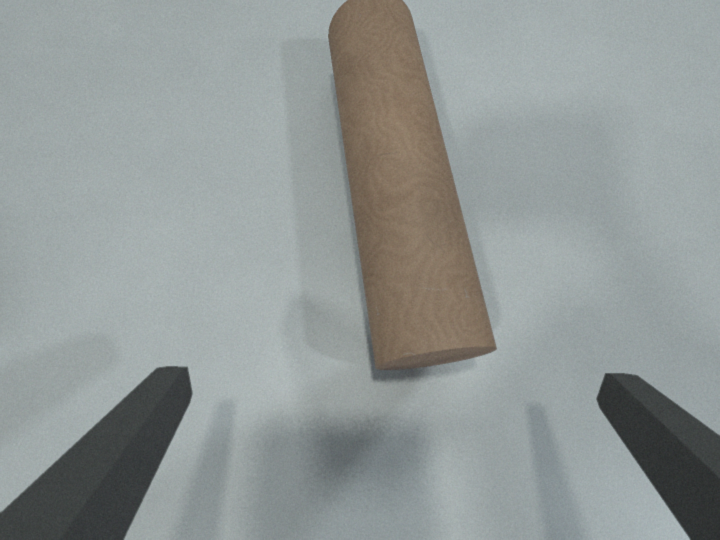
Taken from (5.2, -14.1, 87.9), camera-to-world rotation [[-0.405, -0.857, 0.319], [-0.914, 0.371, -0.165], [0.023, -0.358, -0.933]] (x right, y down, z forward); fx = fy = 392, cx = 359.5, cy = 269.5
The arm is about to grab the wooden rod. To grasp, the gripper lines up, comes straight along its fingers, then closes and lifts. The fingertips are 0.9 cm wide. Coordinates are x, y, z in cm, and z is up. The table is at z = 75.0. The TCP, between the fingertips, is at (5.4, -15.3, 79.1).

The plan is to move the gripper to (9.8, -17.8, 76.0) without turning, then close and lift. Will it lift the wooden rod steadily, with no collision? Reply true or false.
true

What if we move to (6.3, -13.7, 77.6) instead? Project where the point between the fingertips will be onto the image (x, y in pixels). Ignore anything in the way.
(315, 383)

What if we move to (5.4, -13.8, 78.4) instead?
(333, 413)

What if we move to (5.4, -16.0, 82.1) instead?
(461, 345)

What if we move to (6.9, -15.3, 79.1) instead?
(369, 321)

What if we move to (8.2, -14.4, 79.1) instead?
(309, 287)
